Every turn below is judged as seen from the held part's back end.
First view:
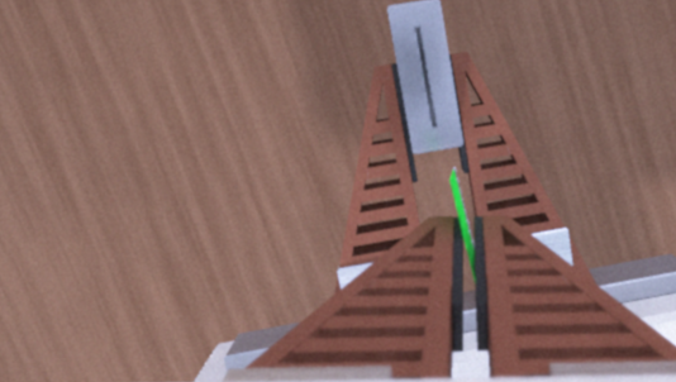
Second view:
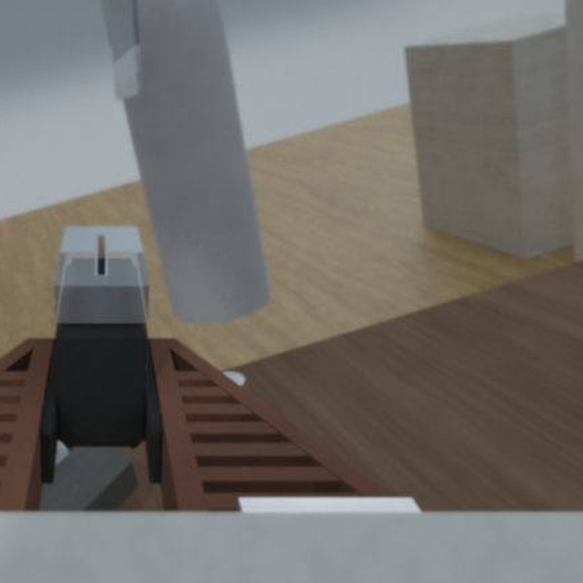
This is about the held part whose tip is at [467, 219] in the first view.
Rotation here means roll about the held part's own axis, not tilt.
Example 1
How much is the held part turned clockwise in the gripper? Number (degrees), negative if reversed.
-13

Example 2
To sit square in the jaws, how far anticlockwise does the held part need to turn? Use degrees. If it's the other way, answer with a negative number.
-13
